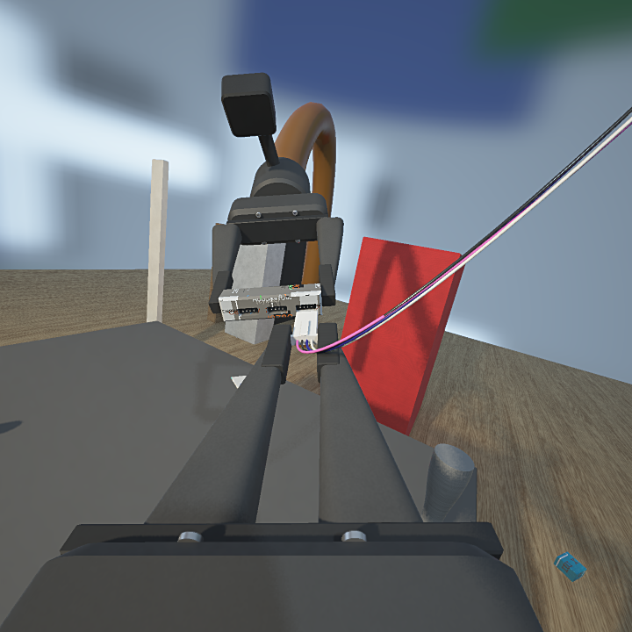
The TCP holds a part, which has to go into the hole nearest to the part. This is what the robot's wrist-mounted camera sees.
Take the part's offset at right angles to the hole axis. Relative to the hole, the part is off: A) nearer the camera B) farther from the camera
A
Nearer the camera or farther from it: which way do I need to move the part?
Farther from it.
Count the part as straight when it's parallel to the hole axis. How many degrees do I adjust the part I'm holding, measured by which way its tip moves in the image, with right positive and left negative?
-3°
